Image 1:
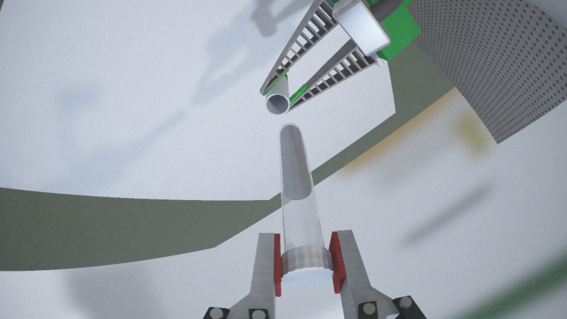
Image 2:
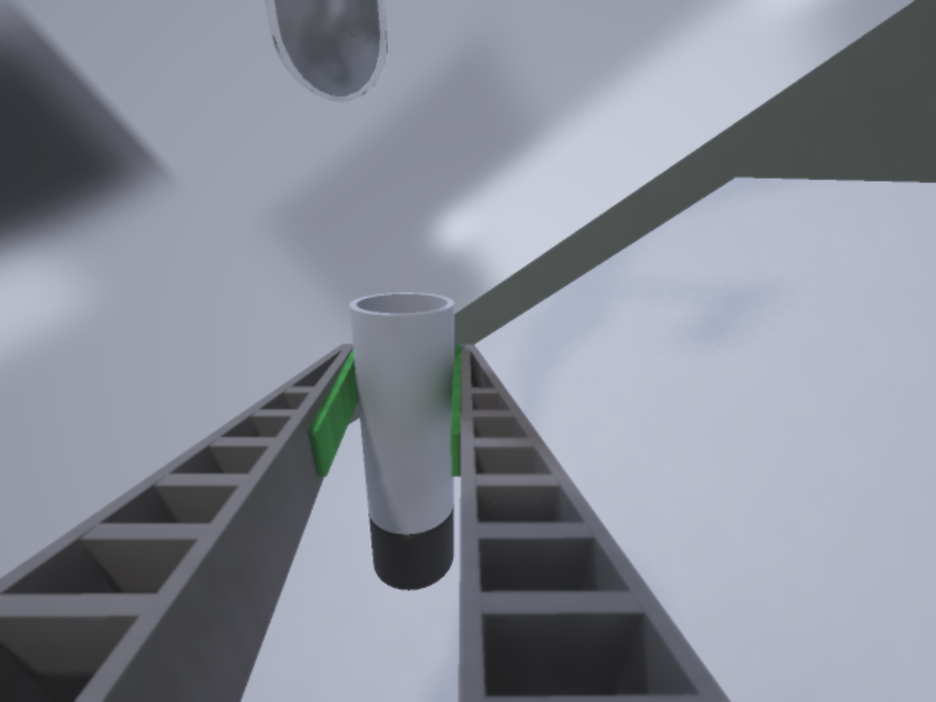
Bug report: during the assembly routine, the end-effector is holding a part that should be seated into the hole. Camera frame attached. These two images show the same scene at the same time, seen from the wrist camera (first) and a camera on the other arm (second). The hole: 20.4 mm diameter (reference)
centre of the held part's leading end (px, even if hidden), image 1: [289, 128]
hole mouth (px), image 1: [277, 104]
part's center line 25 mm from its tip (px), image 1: [292, 147]
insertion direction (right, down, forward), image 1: [-0.01, -0.63, 0.78]
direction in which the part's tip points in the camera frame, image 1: [-0.05, -0.64, 0.77]
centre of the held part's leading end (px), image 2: [338, 99]
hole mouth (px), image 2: [402, 302]
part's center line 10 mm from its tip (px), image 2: [330, 31]
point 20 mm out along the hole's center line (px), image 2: [398, 208]
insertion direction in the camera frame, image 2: [-0.01, 0.94, 0.34]
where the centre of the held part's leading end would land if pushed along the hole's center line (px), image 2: [356, 307]
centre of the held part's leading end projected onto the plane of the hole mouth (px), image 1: [288, 107]
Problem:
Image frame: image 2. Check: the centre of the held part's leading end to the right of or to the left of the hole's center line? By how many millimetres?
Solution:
10 mm left
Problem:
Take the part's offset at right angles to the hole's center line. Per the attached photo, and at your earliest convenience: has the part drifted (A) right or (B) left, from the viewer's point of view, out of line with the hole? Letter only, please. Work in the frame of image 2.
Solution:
B
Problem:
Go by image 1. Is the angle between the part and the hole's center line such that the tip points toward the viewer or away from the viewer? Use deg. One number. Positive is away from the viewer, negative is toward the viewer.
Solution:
-0.8
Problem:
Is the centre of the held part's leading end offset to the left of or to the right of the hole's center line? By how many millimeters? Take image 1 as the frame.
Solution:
10 mm right
